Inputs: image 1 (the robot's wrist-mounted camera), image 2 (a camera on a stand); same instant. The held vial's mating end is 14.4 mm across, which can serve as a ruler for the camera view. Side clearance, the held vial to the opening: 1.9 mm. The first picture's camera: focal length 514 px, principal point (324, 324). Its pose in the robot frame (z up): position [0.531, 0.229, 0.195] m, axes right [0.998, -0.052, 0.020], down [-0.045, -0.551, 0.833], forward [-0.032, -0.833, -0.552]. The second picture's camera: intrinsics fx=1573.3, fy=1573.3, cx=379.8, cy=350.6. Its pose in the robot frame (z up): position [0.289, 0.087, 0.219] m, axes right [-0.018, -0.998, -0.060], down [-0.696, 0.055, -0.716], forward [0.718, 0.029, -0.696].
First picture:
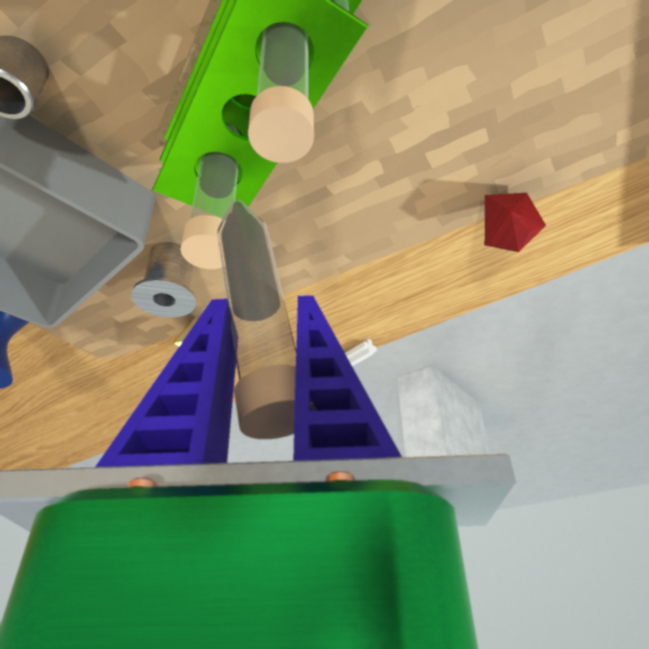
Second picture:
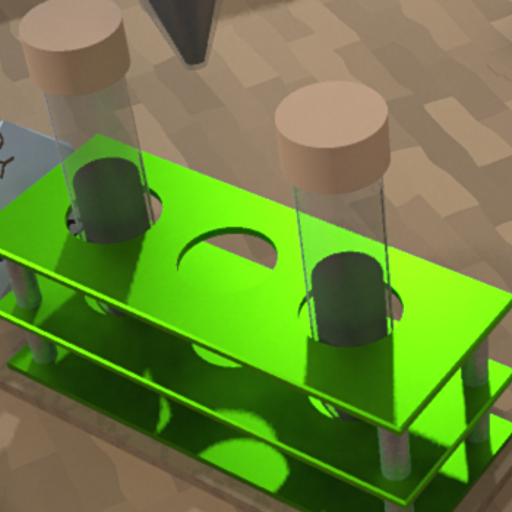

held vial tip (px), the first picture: (236, 203)
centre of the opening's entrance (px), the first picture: (248, 118)
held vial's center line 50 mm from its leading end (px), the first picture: (262, 335)
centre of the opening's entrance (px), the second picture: (227, 259)
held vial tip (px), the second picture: (196, 65)
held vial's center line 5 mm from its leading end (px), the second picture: (190, 36)
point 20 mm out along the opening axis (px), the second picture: (212, 169)
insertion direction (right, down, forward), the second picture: [0.06, 0.72, 0.70]
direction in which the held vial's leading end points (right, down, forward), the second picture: [0.11, 0.84, 0.53]
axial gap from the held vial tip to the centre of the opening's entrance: 41.5 mm
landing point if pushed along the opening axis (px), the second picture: (229, 262)
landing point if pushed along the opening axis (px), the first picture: (245, 119)
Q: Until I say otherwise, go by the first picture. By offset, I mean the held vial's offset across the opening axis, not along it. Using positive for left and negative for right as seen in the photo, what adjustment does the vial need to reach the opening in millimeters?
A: -0.8 mm
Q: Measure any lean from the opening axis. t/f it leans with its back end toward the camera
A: true
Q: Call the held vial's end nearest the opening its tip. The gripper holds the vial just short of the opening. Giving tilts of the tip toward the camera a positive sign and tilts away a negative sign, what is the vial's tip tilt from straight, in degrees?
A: -6°
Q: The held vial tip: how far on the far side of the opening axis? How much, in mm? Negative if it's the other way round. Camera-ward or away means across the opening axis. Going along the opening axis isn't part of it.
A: 0.6
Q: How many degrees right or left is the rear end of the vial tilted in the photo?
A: 11° right.
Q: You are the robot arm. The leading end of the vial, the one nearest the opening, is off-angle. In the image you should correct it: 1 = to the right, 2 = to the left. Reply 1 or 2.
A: 1
